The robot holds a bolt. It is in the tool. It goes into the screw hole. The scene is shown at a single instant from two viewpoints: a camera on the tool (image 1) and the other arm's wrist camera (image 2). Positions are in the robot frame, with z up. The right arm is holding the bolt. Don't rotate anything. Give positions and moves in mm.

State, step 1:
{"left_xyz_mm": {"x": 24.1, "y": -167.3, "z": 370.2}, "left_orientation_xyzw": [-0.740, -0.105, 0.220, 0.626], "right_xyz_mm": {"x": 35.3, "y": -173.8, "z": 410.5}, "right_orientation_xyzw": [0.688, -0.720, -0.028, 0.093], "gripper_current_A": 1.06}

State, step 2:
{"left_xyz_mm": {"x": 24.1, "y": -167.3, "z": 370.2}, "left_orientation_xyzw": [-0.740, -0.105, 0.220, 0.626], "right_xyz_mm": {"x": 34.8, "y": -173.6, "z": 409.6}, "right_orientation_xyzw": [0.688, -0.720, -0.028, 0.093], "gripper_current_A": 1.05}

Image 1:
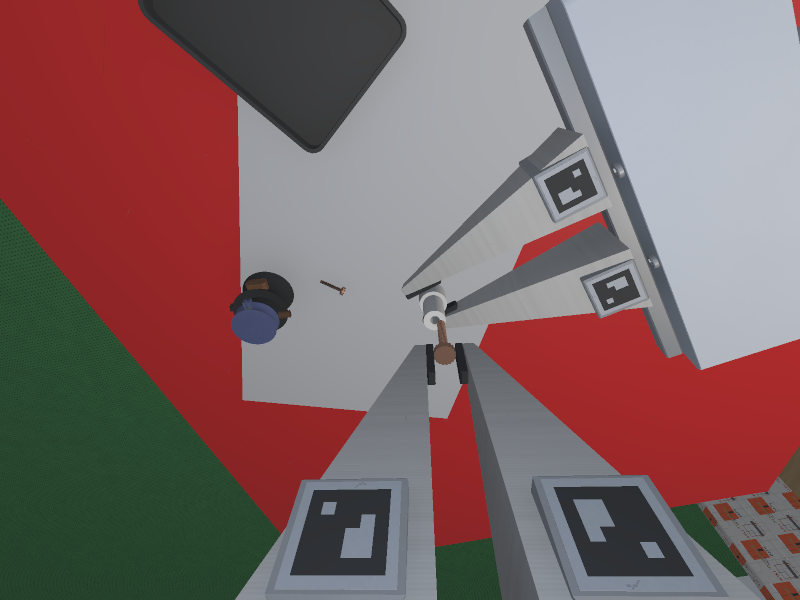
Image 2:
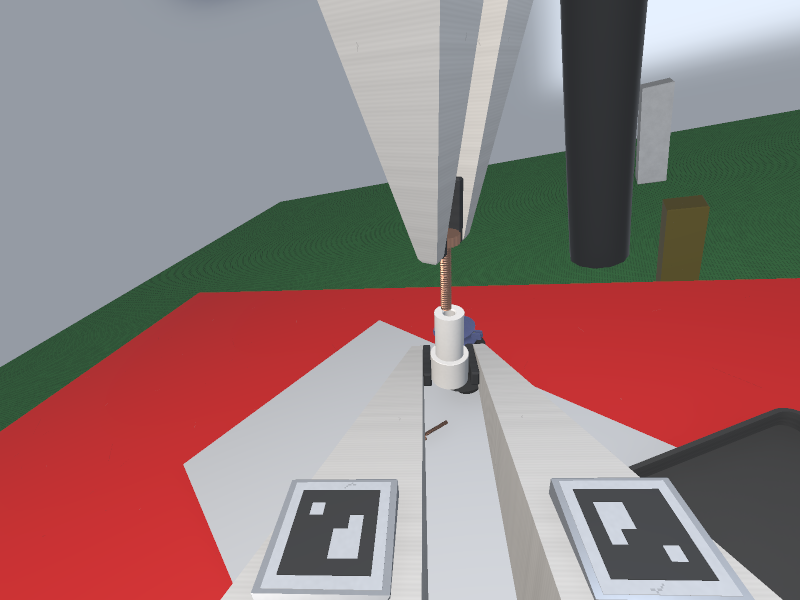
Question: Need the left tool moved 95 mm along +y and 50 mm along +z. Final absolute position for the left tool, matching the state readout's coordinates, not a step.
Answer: {"x": 24.1, "y": -72.3, "z": 420.2}
